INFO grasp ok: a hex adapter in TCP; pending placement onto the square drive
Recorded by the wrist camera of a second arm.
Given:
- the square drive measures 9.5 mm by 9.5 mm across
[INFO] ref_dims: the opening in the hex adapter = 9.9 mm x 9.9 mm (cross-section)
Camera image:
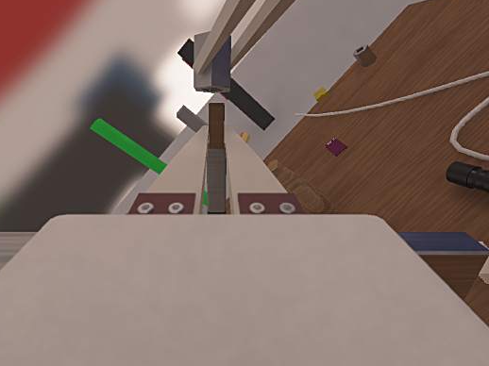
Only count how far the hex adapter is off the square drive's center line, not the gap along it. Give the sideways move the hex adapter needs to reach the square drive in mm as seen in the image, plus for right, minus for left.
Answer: +3 mm

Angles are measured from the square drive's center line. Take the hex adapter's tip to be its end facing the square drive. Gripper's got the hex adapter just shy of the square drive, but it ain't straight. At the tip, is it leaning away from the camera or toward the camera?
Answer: Toward

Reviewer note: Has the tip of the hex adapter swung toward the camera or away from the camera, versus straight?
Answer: The tip has swung 19° toward the camera.

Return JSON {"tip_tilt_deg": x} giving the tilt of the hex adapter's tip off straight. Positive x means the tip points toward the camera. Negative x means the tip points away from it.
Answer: {"tip_tilt_deg": 19}
